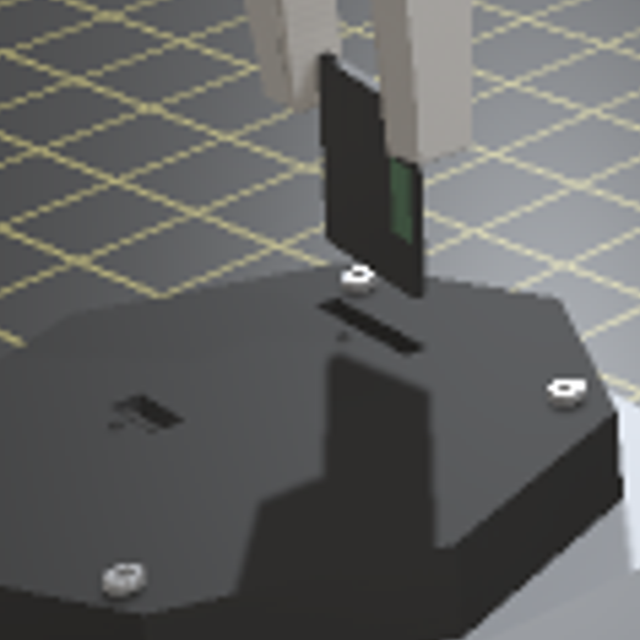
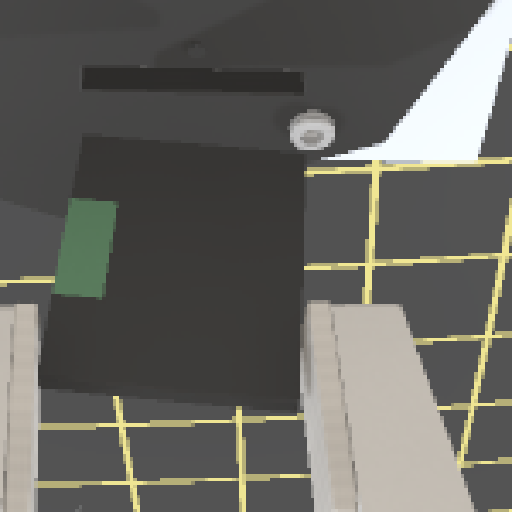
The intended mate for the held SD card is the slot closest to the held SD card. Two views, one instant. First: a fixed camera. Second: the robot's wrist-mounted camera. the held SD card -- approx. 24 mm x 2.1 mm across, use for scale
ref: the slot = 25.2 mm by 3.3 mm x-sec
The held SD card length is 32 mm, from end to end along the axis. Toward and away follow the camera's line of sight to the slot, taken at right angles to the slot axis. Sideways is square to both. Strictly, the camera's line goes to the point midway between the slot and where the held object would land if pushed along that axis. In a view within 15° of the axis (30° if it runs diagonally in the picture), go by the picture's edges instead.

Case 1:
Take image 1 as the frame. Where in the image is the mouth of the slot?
[370, 326]
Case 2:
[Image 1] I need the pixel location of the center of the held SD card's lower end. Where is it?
[375, 268]
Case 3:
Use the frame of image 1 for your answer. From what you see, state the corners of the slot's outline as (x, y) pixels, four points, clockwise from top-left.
[315, 305], [335, 297], [426, 347], [406, 355]
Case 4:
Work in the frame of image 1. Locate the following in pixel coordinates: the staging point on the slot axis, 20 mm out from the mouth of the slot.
[358, 206]
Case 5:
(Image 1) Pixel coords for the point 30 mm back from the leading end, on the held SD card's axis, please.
[367, 91]
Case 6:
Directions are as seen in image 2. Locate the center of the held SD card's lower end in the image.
[193, 149]
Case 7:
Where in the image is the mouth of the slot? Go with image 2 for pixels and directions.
[194, 81]
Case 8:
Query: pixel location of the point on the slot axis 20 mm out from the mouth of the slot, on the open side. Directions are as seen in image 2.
[198, 214]
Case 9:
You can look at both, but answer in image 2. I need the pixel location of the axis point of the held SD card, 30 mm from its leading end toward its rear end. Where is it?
[168, 378]
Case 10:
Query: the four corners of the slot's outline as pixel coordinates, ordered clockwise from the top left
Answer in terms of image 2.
[81, 67], [307, 72], [304, 94], [82, 89]
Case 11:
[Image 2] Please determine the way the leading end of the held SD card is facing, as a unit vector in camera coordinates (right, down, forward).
[0.12, -0.68, 0.73]
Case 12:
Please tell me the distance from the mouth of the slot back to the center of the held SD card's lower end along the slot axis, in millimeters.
9.1 mm
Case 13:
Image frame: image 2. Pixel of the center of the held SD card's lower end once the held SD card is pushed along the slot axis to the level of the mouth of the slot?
[192, 92]
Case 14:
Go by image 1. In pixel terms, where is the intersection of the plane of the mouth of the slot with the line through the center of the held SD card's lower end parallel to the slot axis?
[381, 322]
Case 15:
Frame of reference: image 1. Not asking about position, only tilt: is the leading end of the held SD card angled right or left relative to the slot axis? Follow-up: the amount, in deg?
Left, 2°
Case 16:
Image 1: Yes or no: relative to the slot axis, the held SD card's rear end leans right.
Yes
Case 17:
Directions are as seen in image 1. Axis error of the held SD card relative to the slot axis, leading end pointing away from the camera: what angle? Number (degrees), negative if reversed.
+5
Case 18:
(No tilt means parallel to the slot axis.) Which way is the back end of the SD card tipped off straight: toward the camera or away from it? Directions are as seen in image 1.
The back end is tipped toward the camera.
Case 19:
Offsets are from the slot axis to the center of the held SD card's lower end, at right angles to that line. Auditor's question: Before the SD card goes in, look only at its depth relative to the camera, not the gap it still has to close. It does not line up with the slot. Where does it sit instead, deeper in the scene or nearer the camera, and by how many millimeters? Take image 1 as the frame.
Deeper in the scene, 0.7 mm
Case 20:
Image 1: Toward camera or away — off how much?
0.7 mm away from the camera.
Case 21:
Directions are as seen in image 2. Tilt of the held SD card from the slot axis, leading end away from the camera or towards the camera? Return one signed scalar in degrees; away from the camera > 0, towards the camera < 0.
+1
